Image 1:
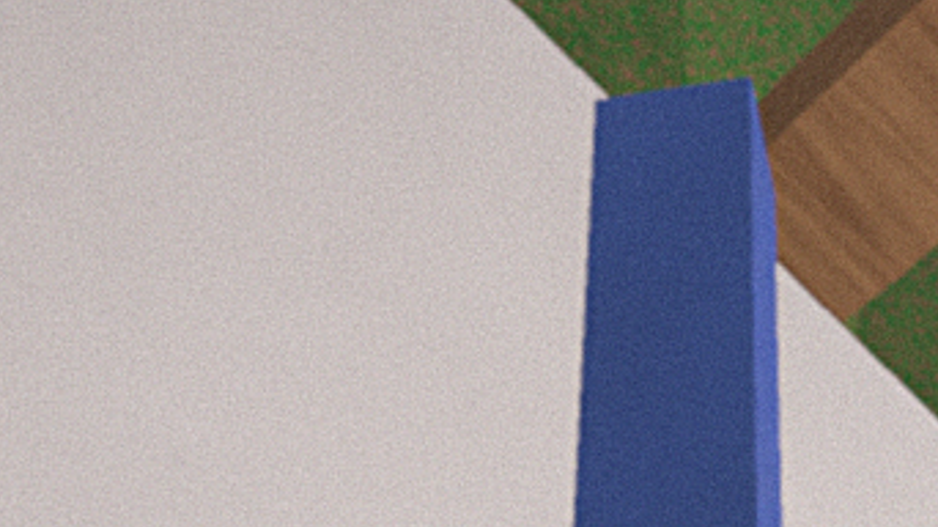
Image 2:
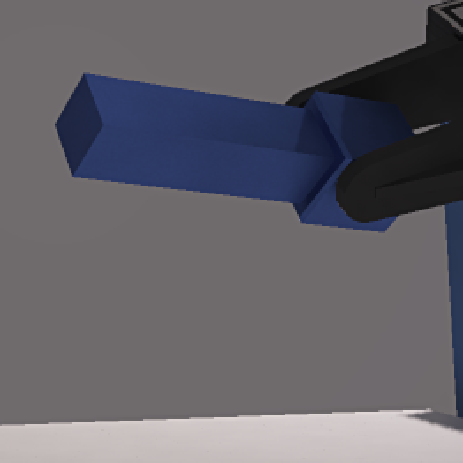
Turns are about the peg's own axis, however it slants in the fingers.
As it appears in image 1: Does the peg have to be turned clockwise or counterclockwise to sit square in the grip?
Clockwise

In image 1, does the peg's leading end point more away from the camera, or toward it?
Away
